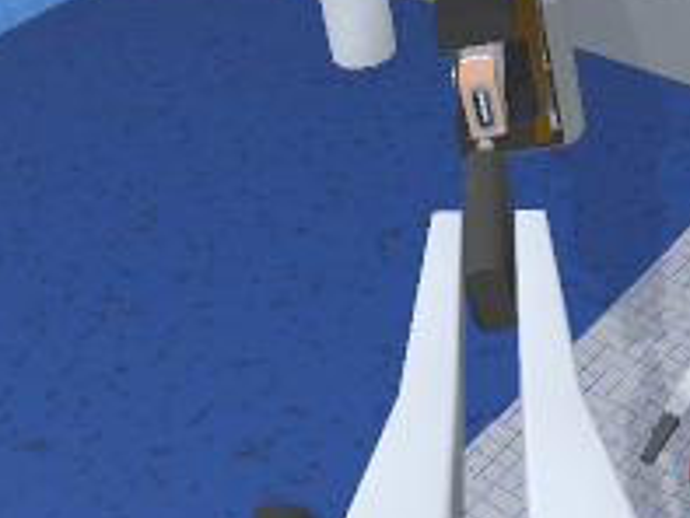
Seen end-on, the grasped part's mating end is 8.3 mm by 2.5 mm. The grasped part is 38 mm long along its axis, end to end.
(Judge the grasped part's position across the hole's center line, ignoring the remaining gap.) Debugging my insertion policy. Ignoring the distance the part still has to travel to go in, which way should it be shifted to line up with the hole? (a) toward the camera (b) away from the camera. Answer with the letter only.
a
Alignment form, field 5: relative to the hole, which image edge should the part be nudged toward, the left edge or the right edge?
Left edge
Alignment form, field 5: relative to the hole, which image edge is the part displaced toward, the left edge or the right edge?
Right edge
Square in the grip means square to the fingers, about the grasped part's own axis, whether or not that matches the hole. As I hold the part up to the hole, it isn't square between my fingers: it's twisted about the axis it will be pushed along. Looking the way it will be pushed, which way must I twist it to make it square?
Clockwise
